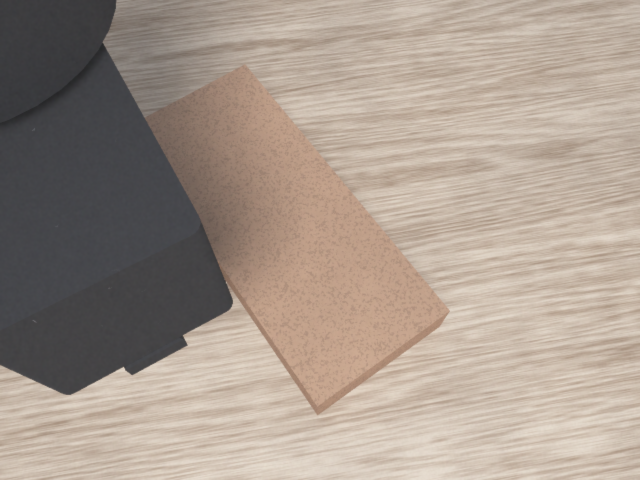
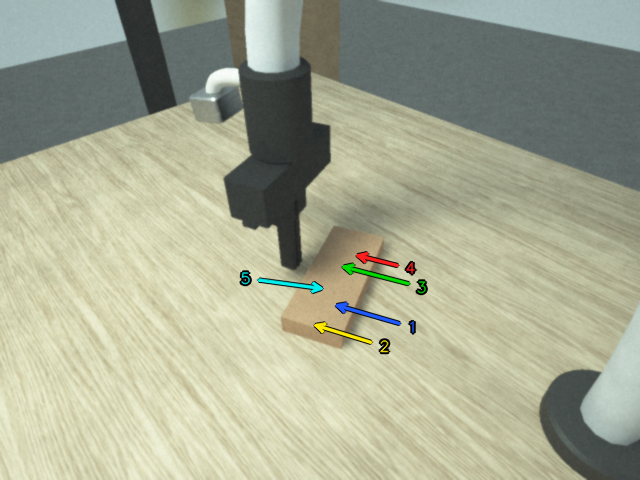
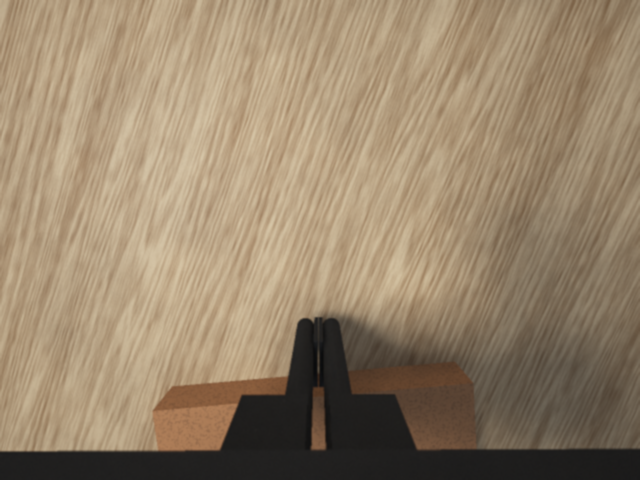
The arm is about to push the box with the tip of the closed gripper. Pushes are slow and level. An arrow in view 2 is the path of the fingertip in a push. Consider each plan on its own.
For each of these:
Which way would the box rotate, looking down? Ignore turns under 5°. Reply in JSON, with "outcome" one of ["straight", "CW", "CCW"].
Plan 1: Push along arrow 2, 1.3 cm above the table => {"outcome": "CW"}
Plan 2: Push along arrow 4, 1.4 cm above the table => {"outcome": "CCW"}
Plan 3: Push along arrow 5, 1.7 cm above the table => {"outcome": "CCW"}
